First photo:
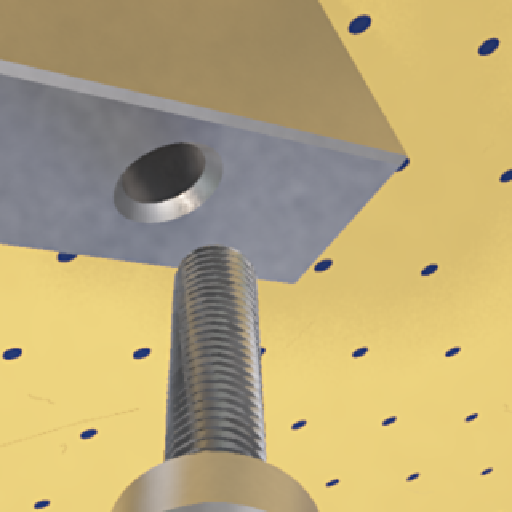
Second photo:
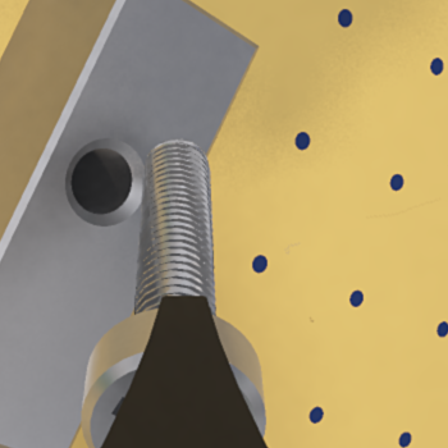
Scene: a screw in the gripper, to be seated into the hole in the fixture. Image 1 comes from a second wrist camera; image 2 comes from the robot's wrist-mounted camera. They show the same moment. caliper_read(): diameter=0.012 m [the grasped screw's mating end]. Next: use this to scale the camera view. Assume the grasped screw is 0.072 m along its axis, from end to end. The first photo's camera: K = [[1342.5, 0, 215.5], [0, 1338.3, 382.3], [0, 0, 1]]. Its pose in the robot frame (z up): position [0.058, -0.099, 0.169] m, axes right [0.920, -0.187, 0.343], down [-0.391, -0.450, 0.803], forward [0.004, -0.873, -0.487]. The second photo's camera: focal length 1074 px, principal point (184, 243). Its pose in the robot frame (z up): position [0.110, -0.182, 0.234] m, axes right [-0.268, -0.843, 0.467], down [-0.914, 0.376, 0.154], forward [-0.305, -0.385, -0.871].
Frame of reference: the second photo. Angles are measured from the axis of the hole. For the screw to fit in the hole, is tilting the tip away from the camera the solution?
No
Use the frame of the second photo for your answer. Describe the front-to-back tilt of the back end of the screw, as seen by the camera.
Leaning toward the camera
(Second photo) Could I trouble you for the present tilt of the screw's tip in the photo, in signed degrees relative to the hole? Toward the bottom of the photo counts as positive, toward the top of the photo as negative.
-26.7°
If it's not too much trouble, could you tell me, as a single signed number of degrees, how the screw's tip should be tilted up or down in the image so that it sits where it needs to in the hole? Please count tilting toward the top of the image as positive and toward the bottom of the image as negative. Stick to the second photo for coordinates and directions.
-26.7°
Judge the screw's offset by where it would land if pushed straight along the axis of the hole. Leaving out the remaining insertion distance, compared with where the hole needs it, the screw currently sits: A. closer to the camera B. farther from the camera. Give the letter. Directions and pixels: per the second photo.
B
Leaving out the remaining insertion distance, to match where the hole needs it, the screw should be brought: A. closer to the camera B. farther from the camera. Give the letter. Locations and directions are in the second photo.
A
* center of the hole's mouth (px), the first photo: (168, 183)
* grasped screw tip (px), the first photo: (215, 279)
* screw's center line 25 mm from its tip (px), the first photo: (215, 366)
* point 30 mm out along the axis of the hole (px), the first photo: (243, 351)
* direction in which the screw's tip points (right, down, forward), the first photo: [0.00, -0.51, 0.86]
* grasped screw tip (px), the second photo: (177, 167)
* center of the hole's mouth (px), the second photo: (106, 182)
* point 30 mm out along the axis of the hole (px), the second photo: (181, 201)
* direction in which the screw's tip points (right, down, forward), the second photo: [0.00, -0.51, 0.86]
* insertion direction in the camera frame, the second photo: [-0.47, -0.15, 0.87]
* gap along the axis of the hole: 12.0 mm
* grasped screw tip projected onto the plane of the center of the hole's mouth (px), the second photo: (147, 161)
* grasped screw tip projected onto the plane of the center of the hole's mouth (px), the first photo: (187, 217)
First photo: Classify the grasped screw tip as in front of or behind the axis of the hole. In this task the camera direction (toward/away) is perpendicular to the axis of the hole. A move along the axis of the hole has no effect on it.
behind
